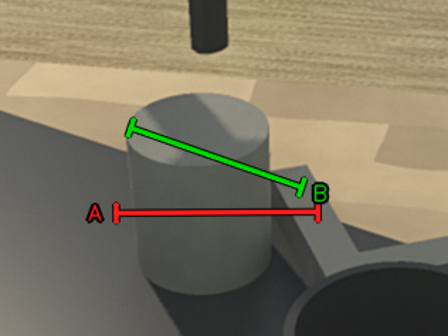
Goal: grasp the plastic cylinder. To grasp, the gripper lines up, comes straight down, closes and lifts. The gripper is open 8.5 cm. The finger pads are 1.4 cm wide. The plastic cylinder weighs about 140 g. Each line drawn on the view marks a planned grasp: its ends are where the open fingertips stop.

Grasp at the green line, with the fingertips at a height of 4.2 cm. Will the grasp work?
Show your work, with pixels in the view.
Open fingertips: (130, 127) and (301, 187)
Way in: clear.
The fingers overlap it by 1.9 cm from their tips.
Width at the pads: 5.3 cm
Once gripped, the pads press on it about 15° from head-on.
Weight: about 140 g
Center of mass: (201, 192), 1.1 cm horizontally from the middle of where it's gripped
The pads can hold that.
Answer: Yes.
